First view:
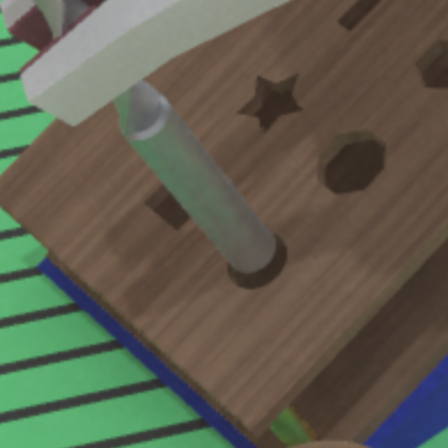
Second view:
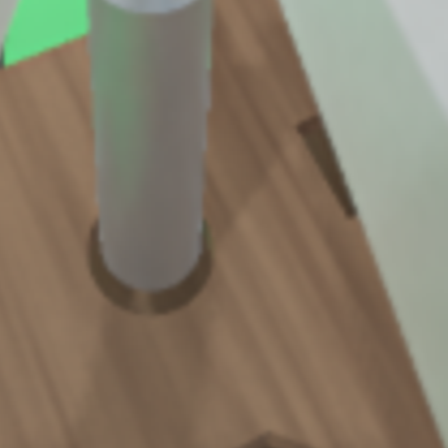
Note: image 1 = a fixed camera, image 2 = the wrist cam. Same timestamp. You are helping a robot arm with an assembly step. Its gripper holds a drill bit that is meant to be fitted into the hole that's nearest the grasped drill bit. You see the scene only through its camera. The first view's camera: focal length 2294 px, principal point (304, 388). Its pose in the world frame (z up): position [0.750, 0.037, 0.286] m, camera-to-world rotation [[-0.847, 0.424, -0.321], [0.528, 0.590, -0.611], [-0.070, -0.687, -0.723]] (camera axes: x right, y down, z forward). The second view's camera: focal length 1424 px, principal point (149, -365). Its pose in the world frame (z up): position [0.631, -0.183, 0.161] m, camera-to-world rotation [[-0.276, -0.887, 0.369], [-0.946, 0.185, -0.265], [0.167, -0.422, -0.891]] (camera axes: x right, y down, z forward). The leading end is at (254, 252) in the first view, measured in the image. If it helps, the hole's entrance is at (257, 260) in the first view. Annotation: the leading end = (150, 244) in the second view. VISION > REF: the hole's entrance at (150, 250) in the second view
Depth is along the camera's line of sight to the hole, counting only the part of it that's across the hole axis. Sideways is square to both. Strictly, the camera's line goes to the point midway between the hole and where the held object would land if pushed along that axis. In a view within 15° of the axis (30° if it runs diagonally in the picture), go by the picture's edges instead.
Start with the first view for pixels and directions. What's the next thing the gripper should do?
It's lined up and straight, so push it straight in.
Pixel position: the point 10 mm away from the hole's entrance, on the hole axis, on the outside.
(232, 229)
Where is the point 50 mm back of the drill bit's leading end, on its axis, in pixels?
(116, 82)
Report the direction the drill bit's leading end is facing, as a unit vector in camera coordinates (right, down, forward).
[0.37, 0.43, 0.82]
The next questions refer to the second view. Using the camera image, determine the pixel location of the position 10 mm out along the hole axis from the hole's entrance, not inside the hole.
(150, 194)
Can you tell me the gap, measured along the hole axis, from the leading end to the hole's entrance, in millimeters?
2.1 mm
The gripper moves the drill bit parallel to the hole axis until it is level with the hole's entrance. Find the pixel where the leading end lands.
(150, 254)
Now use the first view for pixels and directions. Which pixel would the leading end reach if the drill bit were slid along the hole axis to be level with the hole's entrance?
(259, 259)
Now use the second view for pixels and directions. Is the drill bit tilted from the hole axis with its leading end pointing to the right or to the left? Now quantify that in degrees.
0°
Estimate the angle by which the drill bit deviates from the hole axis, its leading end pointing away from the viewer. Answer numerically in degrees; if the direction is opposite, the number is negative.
0
